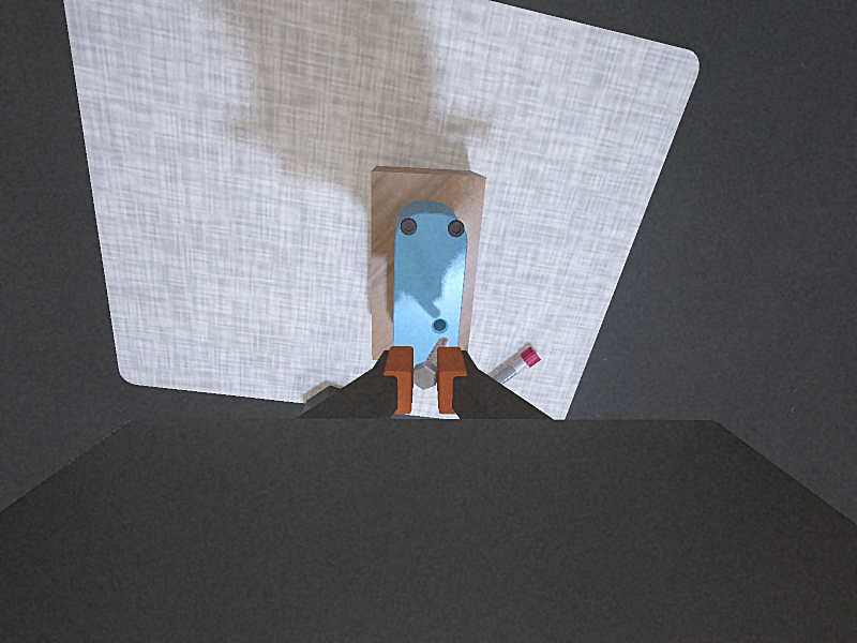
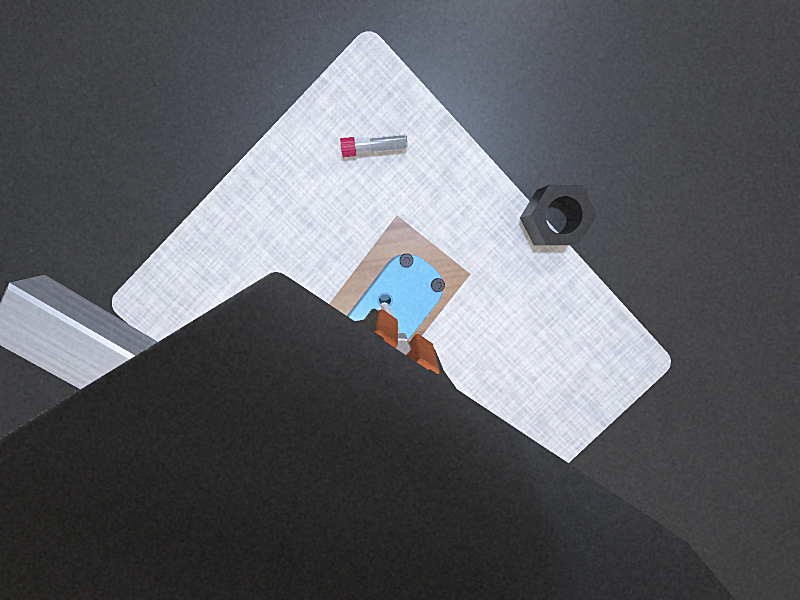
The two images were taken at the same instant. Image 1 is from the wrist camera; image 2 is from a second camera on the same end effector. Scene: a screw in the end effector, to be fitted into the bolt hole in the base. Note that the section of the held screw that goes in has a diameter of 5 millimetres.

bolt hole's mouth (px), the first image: [439, 326]
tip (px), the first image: [443, 342]
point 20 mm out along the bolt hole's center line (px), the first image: [444, 346]
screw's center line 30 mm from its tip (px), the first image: [427, 371]
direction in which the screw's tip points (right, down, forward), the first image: [0.22, -0.27, 0.94]
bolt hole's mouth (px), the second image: [384, 300]
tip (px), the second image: [384, 307]
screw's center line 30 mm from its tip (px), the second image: [396, 340]
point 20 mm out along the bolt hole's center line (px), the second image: [385, 306]
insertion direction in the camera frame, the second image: [-0.05, -0.12, 0.99]
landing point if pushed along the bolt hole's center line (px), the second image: [383, 302]
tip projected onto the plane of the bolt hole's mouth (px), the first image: [439, 324]
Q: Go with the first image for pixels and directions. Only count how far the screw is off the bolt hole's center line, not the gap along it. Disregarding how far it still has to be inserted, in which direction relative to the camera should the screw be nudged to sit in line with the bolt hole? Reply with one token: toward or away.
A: away
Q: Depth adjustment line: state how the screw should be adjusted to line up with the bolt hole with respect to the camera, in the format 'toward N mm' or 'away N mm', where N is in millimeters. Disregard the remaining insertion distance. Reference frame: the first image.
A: away 1 mm
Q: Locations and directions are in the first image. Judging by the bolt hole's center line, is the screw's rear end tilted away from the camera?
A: no
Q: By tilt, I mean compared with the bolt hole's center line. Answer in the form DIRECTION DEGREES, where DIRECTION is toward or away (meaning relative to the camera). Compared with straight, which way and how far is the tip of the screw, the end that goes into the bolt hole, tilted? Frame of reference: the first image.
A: away 11
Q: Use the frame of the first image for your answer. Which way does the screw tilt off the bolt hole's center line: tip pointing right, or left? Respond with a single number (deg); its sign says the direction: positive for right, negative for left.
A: 14
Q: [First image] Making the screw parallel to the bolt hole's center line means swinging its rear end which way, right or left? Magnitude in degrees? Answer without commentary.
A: right, 14 degrees
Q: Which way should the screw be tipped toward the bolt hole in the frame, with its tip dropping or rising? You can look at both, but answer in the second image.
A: dropping
